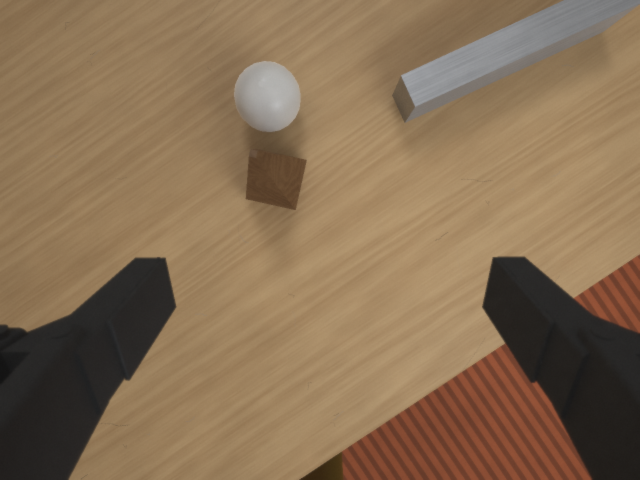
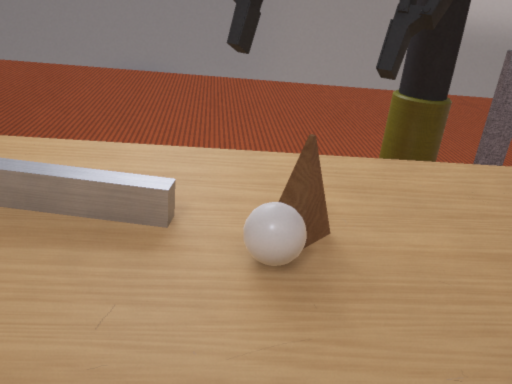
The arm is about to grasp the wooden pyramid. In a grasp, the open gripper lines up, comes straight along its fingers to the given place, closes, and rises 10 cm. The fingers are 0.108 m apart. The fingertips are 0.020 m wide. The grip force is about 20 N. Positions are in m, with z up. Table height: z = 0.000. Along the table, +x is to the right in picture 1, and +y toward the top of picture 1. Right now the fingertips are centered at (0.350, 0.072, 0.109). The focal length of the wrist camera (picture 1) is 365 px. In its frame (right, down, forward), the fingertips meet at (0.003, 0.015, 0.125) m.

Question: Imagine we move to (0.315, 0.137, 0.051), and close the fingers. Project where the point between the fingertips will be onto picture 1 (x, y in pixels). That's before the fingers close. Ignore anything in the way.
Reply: (257, 140)

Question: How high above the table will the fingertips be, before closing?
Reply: 0.051 m

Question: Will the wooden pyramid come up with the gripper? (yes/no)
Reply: yes
